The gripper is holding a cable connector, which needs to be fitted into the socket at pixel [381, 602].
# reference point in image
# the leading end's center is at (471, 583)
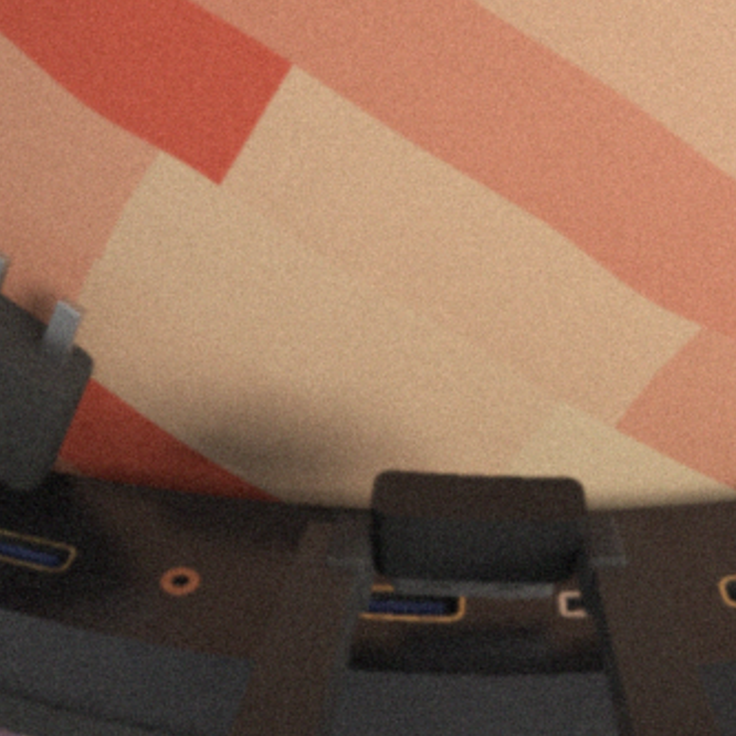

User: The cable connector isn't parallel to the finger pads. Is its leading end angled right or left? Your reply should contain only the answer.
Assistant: Left
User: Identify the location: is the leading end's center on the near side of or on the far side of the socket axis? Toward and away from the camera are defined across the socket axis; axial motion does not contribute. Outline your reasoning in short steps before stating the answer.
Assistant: Leading end at (471, 583), socket at (381, 602)
Gap along the axis ≈ 7.9 mm
Pushed straight in, it lands at (471, 609)
Its miss has a component of 10.0 px to the near side
Scale that way ≈ 3.27 px/mm
Offset = 10.0 / 3.27 = 3.1 mm
Answer: Near side
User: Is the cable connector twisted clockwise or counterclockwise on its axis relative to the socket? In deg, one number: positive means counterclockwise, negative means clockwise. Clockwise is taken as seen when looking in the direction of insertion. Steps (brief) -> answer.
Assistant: Across its leading end, its midline runs from (391, 578) to (551, 584)
Matched to the socket, that would run from (391, 577) to (552, 585)
So it's rolled about 1° counterclockwise
Answer: 1
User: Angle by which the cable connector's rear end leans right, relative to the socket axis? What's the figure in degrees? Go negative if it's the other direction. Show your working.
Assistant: Leading end at (471, 583)
20 mm back along its center line: (477, 518)
If it were straight, that would be at (471, 509)
The difference has a component of 5.0 px right
At about 5.42 px/mm, that's 5.0 / 5.42 = 0.9 mm
Its rear end leans asin(0.9 / 20) = 3° that way, so its leading end points left
Answer: 3
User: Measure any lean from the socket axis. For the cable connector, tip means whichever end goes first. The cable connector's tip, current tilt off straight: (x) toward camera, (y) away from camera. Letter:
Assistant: y
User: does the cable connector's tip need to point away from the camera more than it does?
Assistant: no
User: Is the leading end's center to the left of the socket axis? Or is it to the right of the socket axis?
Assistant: Right
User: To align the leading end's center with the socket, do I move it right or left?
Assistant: Left
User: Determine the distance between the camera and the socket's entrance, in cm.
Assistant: 18.1 cm
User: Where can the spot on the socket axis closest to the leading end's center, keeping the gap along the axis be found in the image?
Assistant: (379, 576)
